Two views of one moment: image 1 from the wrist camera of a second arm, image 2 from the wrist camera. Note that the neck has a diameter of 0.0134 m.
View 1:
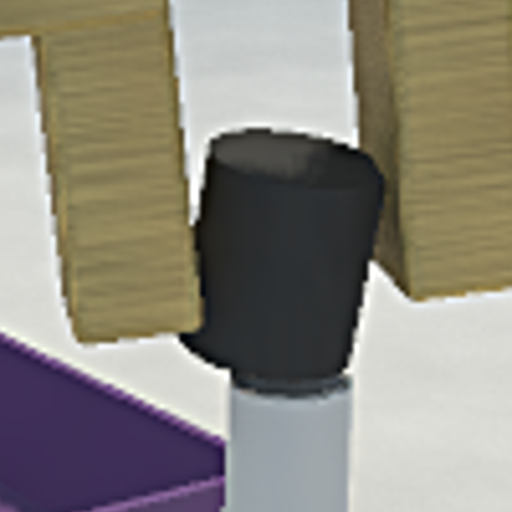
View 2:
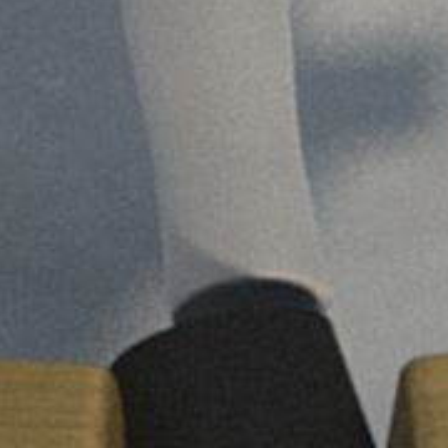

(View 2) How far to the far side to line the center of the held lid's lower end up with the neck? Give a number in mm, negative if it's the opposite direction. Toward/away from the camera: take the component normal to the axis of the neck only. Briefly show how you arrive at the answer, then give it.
View 2: leading end at (219, 353), neck at (251, 314)
View 1: leading end at (263, 347), neck at (291, 378)
Let g be the gap along the axis, d the offset away from view 2's camera, and s the offset to the right in view 2
s ≈ -3.1 mm
In view 2 it looks 2.9 mm out along the axis: 0.89 g + 0.45 d + 0.01 s = 2.9
In view 1 it looks 3.2 mm out along the axis: 0.95 g - 0.32 d + 0.07 s = 3.2
Solving: g = 3.5 mm, d = -0.4 mm
Final answer: 0.4
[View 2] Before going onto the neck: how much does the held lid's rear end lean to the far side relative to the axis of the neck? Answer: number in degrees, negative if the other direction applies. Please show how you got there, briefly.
If it were straight, the held lid would be seen about 65° from end-on
It's seen about 70° from end-on
Its rear end leans 70 - 65 = 5° to the far side, so its leading end points to the near side
Final answer: 5
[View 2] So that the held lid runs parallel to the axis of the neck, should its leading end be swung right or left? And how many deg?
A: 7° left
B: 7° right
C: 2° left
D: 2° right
B
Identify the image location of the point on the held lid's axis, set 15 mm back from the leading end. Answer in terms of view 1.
(288, 213)
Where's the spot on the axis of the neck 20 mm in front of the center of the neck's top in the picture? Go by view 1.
(298, 195)
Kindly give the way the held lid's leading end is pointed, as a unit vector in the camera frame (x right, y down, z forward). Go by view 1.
[-0.13, 0.88, 0.45]
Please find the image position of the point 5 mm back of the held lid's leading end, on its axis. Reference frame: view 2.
(235, 407)
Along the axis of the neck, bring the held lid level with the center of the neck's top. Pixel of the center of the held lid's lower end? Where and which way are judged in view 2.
(214, 316)
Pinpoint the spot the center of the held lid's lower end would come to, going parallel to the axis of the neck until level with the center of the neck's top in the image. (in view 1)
(262, 378)
